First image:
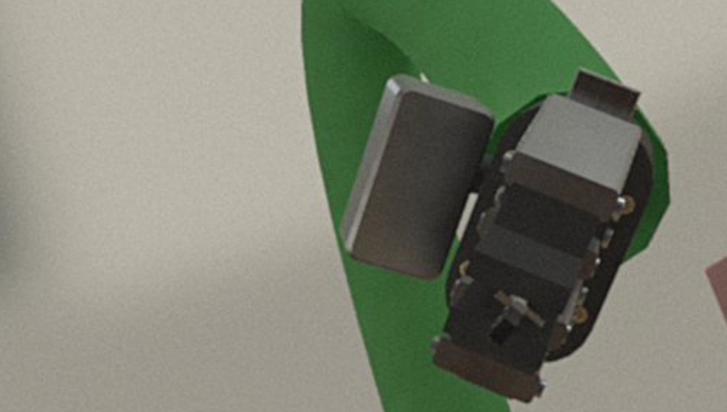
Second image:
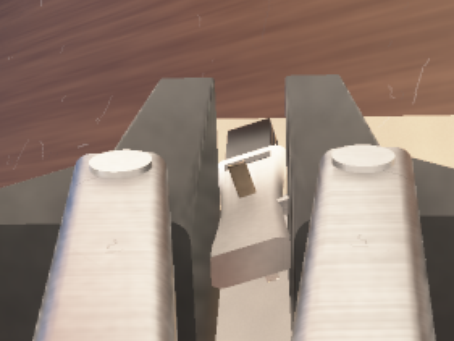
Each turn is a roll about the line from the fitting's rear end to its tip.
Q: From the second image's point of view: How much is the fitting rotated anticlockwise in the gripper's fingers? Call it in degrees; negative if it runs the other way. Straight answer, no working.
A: 17

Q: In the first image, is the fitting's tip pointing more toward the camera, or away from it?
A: toward

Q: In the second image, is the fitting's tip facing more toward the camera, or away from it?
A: away
